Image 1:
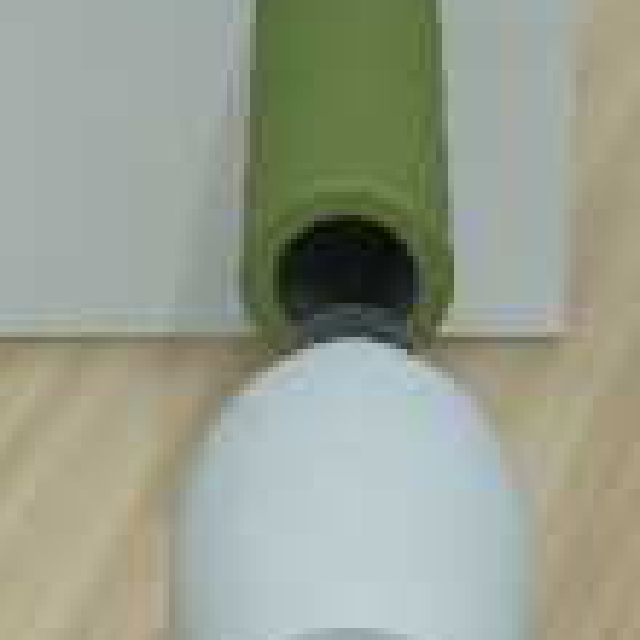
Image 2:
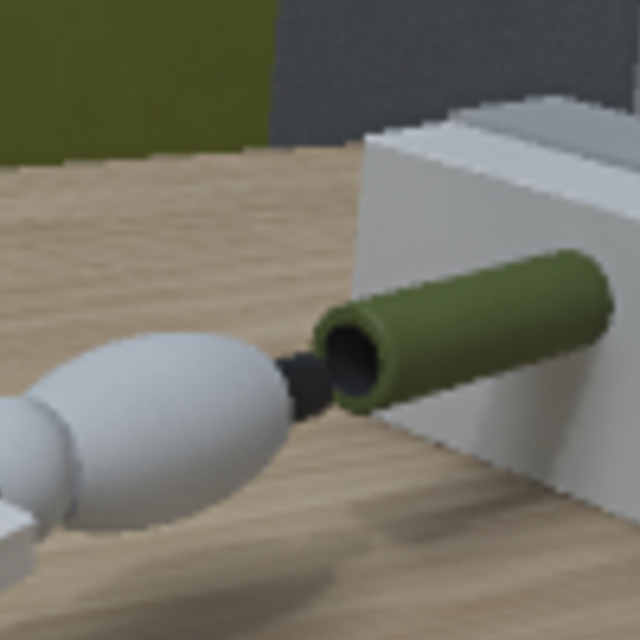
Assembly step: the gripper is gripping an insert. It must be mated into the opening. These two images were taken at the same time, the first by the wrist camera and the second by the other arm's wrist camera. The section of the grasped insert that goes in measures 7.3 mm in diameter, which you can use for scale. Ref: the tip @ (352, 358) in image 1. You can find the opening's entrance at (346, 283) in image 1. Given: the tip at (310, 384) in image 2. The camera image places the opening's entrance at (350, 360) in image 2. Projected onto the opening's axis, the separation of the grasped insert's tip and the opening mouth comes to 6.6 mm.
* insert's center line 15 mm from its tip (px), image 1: (352, 493)
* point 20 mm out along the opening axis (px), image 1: (346, 455)
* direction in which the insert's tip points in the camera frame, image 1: [0.00, -0.62, 0.79]
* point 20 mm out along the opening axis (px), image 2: (220, 396)
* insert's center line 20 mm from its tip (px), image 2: (175, 423)
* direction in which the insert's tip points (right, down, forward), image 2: [0.72, -0.23, 0.65]
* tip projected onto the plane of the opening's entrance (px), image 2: (351, 372)
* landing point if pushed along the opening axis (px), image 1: (352, 304)
